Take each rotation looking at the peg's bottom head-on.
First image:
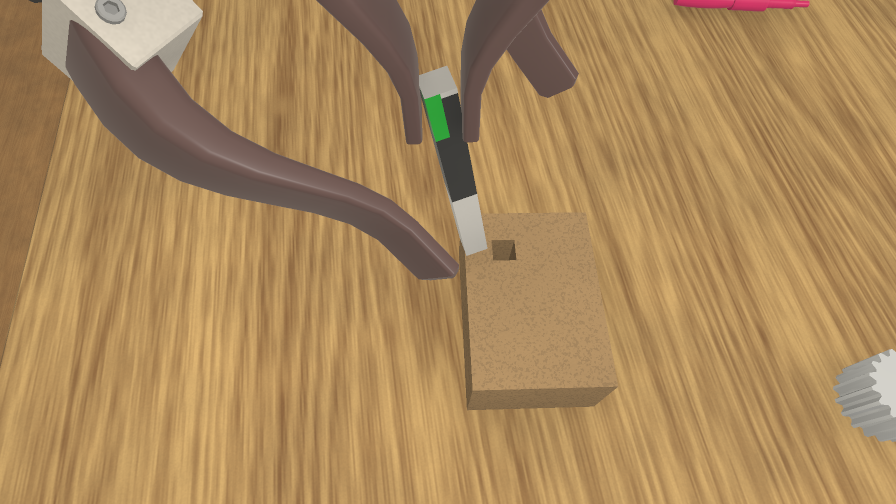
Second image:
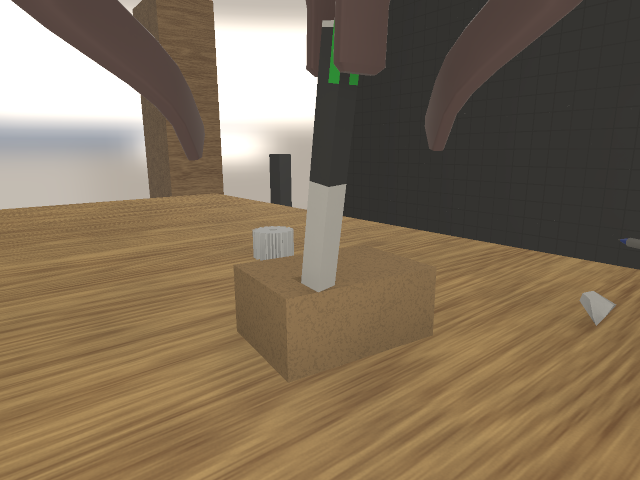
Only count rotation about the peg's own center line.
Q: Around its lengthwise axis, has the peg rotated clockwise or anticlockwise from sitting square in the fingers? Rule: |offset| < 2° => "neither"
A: clockwise

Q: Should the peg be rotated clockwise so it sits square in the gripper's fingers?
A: no

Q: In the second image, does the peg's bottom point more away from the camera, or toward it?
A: away
